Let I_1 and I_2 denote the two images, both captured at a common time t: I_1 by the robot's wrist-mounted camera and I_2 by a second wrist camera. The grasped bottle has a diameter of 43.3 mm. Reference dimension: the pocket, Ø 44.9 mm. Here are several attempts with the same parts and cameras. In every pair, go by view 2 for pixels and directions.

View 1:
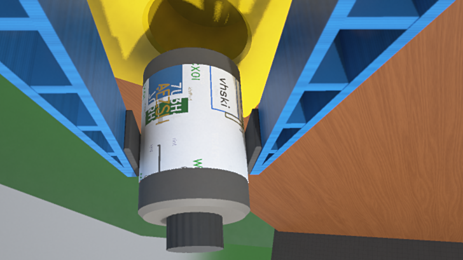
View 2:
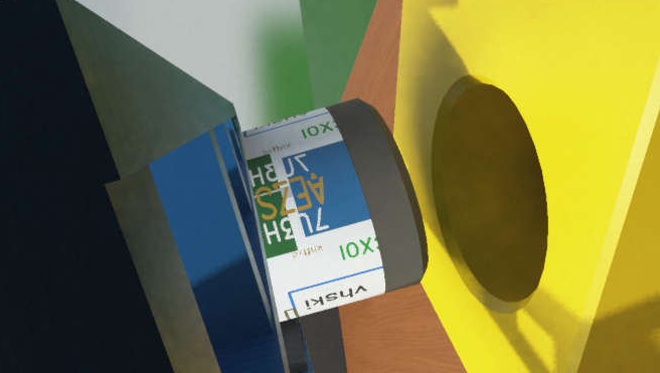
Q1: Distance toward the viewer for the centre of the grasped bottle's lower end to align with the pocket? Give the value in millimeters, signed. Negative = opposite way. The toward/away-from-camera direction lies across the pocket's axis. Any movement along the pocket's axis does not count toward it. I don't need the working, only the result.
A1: 9
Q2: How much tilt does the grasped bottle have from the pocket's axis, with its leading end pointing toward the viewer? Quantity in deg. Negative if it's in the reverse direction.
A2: 4.9
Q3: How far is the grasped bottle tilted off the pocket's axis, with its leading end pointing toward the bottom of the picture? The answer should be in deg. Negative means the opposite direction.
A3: -11.5
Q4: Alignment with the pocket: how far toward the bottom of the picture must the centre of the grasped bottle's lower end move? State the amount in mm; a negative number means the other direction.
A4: 2
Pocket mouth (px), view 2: (476, 190)

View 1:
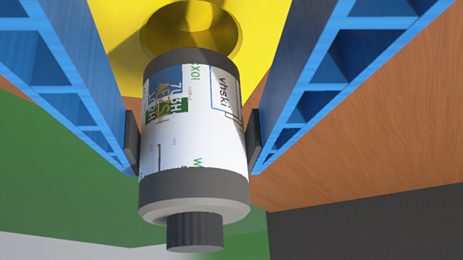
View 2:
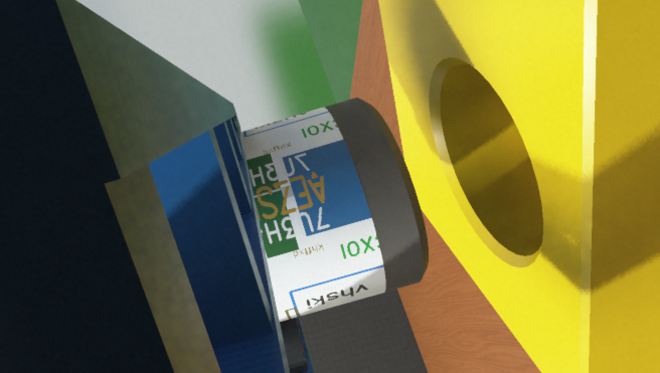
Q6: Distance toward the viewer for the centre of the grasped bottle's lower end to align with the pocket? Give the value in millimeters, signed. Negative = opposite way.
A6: 0
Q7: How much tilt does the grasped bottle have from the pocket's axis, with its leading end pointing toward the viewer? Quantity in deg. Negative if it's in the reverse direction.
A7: 0.1
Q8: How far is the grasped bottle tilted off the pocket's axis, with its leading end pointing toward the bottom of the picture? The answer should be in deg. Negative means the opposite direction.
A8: -0.1
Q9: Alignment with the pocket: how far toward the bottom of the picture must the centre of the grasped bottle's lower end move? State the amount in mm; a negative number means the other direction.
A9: 0
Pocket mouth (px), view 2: (476, 161)

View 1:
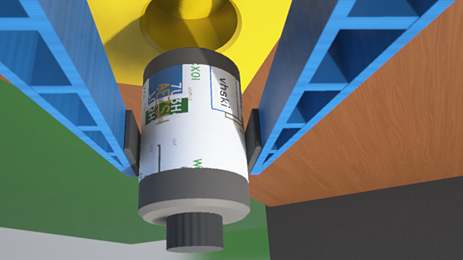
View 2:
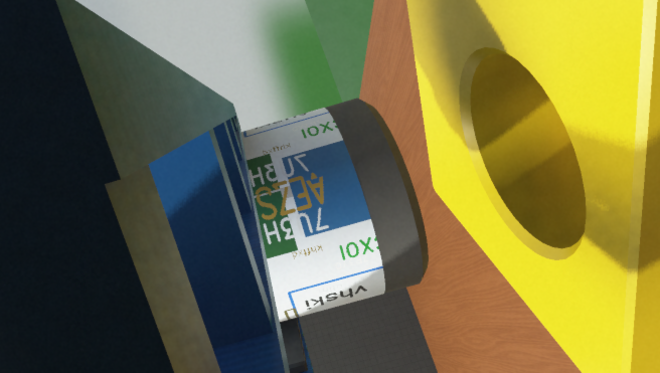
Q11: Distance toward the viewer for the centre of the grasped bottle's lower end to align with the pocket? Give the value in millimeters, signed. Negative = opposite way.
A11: 0
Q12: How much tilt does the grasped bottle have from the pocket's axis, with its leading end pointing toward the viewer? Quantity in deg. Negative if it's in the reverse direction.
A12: 0.0
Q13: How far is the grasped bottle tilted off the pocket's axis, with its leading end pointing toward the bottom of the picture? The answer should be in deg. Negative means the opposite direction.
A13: 0.0
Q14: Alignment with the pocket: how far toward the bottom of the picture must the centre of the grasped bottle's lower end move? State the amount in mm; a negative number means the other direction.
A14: 0
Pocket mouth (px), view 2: (510, 152)

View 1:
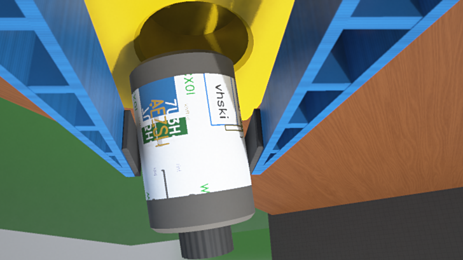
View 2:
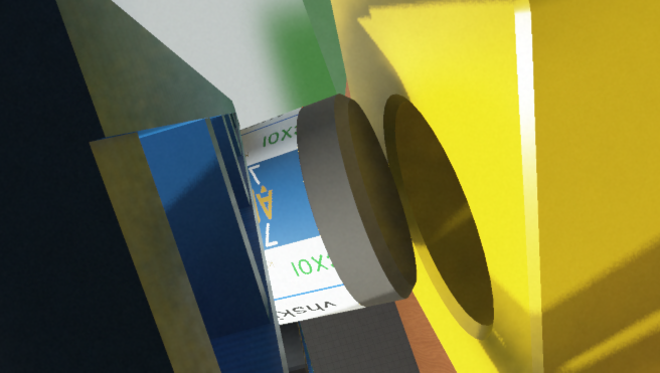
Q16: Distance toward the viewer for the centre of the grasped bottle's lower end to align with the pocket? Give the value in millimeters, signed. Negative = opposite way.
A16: 2
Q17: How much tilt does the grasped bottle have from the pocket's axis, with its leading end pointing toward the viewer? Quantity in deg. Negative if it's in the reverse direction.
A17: 19.0
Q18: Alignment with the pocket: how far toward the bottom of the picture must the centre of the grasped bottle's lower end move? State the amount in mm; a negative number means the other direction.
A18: 7
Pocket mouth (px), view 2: (428, 211)

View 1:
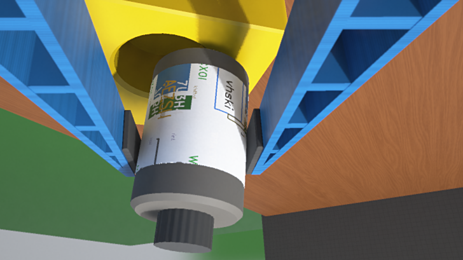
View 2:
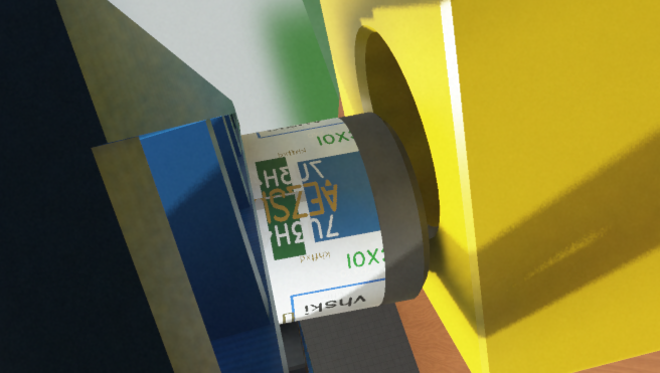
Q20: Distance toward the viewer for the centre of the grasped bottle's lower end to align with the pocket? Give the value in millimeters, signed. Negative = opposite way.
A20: 7
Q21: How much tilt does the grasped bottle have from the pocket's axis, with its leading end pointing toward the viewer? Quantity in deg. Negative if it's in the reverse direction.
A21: -4.6
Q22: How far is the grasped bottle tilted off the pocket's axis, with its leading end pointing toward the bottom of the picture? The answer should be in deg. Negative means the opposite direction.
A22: 5.5
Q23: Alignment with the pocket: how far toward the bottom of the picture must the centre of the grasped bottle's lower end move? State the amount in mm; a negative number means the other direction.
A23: -15
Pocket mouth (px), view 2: (391, 131)

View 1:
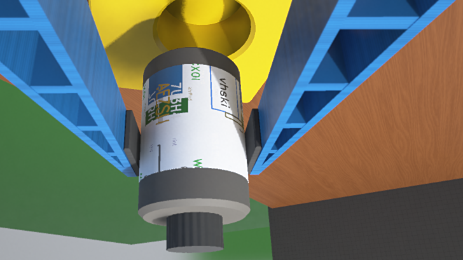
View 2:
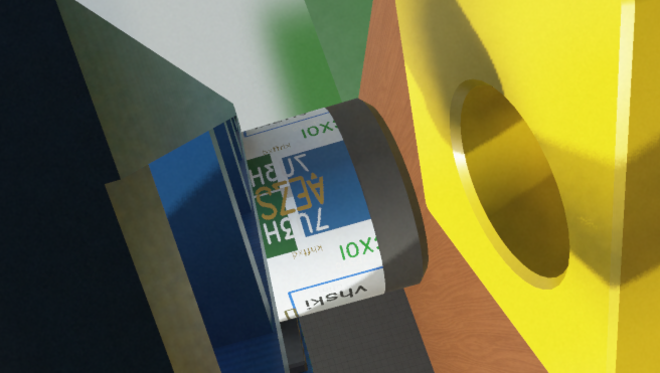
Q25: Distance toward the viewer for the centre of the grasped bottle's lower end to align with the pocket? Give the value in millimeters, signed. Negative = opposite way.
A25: -3
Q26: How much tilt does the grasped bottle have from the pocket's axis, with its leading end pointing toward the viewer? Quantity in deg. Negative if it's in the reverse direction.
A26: 0.0
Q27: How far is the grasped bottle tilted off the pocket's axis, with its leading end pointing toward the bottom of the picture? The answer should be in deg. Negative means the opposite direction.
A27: 0.0
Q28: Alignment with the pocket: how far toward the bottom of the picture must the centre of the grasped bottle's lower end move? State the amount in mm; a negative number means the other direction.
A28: 6
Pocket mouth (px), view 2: (498, 181)
